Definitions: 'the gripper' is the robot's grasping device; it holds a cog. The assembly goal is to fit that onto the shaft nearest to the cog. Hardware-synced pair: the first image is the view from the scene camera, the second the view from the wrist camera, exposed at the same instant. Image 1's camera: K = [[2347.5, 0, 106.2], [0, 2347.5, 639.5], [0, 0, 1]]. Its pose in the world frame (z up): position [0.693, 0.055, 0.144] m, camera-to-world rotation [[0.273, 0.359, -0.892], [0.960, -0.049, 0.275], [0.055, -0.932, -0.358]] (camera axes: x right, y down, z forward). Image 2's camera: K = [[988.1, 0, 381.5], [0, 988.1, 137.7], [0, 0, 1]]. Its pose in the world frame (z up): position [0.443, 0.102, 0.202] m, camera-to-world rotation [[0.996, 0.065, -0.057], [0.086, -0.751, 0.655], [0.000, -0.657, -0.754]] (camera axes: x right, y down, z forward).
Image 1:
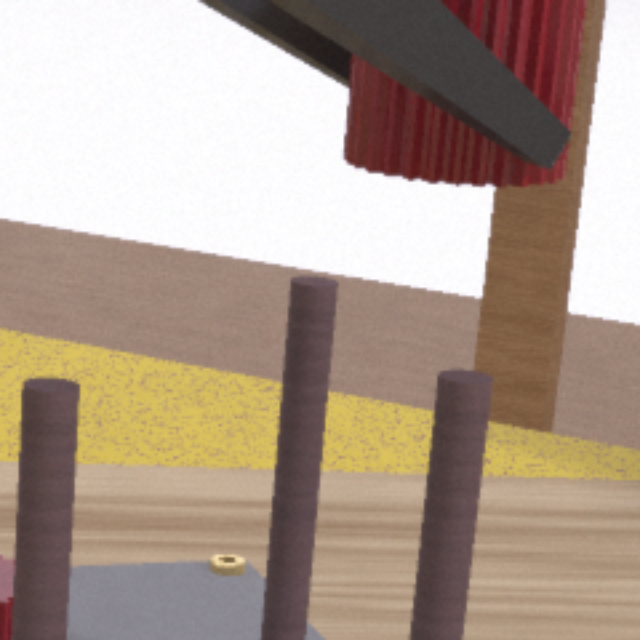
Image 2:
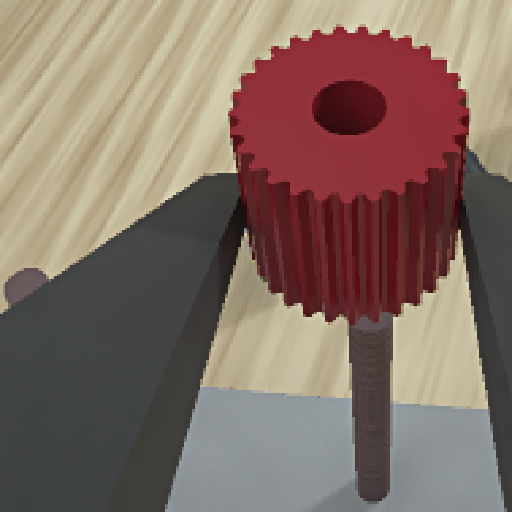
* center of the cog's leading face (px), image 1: (453, 167)
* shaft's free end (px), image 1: (465, 376)
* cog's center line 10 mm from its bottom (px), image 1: (462, 82)
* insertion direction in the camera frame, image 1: [-0.06, 0.93, 0.36]
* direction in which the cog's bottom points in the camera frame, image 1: [-0.06, 0.93, 0.36]
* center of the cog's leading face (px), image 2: (354, 234)
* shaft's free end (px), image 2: (370, 312)
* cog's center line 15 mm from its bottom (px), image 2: (351, 159)
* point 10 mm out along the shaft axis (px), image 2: (369, 275)
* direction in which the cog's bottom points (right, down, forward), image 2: [0.00, 0.66, 0.75]
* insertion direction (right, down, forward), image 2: [0.00, 0.66, 0.75]
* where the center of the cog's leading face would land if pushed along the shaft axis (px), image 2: (357, 335)
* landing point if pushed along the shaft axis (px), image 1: (430, 374)
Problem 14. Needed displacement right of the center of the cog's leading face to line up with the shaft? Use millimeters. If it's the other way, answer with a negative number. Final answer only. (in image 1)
4
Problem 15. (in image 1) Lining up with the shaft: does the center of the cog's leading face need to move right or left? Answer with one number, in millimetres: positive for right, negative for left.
4
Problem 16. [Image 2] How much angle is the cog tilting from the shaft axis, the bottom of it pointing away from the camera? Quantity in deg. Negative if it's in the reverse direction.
0.0
